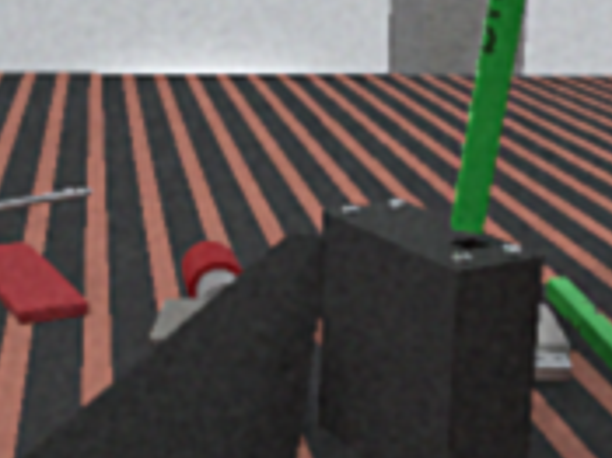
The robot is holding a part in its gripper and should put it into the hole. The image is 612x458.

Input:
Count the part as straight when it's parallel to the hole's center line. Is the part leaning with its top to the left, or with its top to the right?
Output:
Top to the right
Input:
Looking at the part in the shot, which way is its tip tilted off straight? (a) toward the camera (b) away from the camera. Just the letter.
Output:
b
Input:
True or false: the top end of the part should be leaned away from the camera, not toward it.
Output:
True
